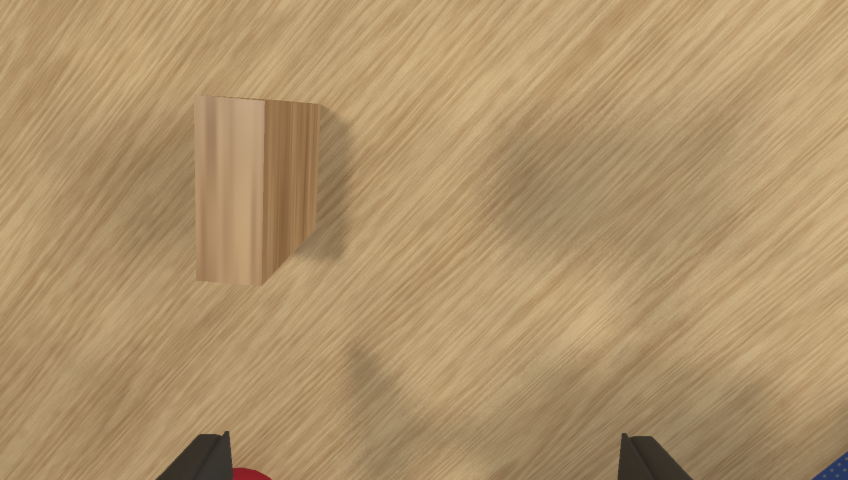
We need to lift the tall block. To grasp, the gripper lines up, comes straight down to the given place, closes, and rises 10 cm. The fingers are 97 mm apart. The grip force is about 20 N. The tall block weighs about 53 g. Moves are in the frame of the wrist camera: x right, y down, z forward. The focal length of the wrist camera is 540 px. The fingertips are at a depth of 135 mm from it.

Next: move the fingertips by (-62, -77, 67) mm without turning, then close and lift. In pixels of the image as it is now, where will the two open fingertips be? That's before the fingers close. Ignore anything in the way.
(129, 177) and (388, 178)

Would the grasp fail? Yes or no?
No

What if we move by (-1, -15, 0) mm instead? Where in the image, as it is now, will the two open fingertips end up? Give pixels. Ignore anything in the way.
(228, 395) and (616, 397)

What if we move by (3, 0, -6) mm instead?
(237, 463) and (641, 465)

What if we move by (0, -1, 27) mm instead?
(263, 414) and (586, 416)

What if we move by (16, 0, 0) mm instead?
(297, 454) and (684, 455)
